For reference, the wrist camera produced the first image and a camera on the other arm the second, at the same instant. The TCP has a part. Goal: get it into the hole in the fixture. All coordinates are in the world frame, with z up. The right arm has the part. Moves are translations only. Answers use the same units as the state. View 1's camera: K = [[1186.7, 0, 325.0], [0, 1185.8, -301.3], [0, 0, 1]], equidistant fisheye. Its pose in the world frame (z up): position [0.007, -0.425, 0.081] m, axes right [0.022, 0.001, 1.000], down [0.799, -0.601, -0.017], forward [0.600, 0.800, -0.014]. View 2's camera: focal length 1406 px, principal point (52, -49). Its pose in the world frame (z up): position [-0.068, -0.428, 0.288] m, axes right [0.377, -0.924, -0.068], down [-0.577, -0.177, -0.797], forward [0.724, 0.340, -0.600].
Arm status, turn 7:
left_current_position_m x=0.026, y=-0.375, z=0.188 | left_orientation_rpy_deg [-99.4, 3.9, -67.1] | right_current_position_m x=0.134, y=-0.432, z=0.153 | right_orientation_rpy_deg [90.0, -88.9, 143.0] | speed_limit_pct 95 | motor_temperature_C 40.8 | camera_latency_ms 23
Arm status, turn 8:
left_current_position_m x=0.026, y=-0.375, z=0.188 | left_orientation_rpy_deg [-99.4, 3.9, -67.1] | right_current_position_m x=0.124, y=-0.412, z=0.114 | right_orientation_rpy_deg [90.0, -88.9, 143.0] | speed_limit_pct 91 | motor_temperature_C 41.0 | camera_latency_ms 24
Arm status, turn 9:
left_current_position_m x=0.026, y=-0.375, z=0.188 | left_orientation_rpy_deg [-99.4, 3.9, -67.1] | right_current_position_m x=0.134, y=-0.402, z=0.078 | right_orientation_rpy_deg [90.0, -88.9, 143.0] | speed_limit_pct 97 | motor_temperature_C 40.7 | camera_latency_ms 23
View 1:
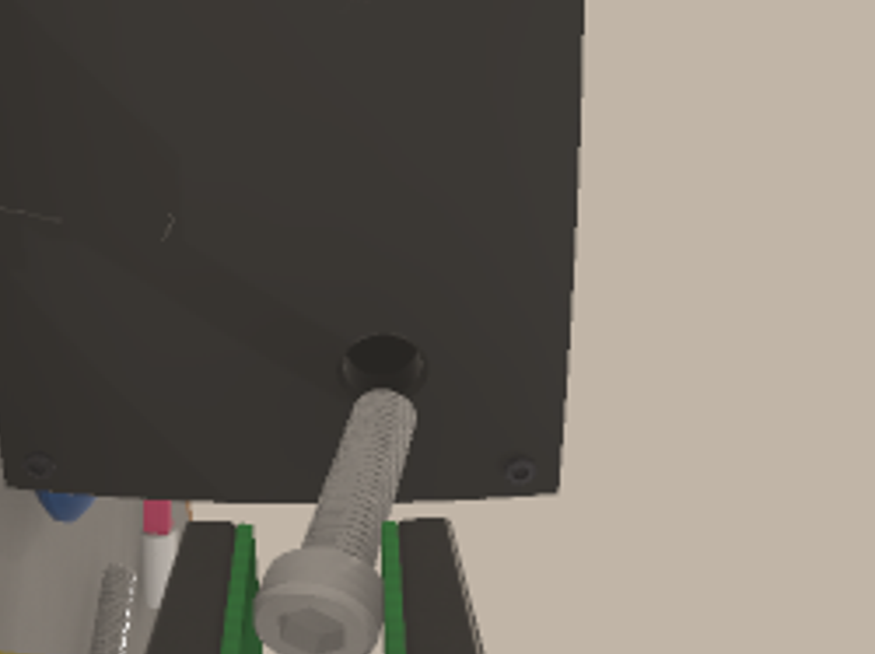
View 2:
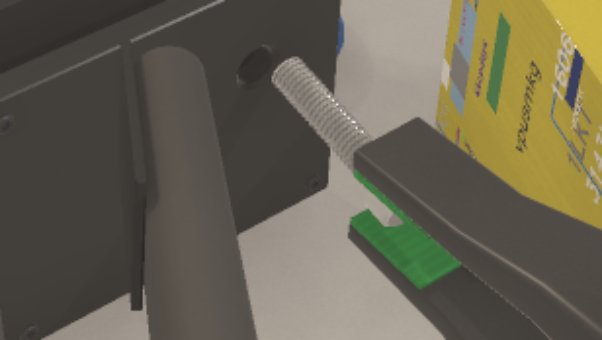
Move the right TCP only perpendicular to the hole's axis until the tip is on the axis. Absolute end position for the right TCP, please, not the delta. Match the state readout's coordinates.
x=0.131, y=-0.399, z=0.078
